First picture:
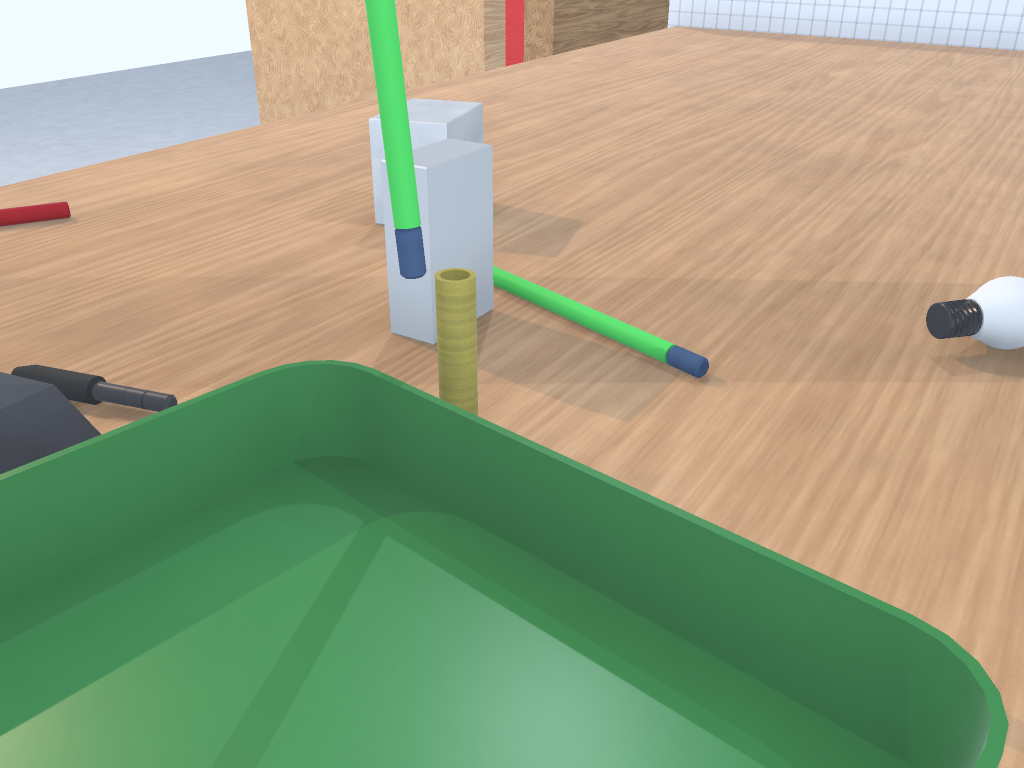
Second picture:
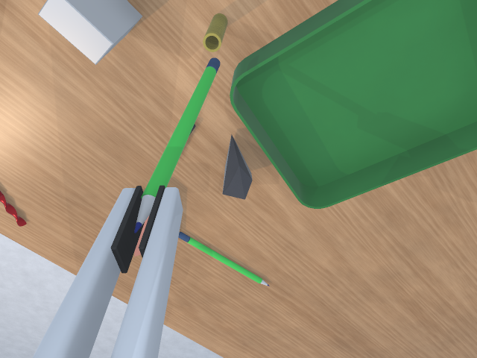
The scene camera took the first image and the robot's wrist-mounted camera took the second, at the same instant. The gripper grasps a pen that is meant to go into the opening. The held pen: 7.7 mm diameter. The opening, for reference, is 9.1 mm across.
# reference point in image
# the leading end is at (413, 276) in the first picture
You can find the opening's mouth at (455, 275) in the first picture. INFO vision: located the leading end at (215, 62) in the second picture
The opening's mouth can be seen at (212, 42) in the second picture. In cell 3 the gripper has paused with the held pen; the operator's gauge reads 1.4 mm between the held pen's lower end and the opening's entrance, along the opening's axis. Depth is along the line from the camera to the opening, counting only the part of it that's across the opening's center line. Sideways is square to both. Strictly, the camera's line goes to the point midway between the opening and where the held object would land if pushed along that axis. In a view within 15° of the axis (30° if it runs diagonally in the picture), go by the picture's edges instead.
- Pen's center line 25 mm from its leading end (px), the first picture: (403, 190)
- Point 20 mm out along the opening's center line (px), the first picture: (453, 209)
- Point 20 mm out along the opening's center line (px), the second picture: (208, 53)
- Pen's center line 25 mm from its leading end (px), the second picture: (207, 79)
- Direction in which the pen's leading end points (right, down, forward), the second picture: [0.15, -0.66, 0.73]
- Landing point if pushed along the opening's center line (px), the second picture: (215, 61)
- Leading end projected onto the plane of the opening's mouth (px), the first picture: (414, 280)
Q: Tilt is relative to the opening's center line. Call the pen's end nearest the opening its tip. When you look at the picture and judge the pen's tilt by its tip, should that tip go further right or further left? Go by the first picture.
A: The tip should go further left.
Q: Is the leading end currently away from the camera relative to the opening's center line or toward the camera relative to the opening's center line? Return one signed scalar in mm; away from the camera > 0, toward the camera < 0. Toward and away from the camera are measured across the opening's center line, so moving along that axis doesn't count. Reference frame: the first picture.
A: -3.9
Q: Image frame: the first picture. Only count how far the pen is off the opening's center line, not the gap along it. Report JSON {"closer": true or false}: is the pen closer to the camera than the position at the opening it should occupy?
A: {"closer": true}
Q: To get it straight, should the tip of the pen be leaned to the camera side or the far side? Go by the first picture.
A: Lean it 4° to the far side.
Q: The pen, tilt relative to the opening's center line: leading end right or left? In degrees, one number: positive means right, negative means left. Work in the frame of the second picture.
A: 3
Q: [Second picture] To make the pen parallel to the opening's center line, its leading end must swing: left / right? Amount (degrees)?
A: 3 degrees left
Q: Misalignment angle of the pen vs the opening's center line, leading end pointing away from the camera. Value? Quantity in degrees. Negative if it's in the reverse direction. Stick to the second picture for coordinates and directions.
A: -5
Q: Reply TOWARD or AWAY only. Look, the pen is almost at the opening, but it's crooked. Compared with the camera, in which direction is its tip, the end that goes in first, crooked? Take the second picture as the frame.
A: TOWARD
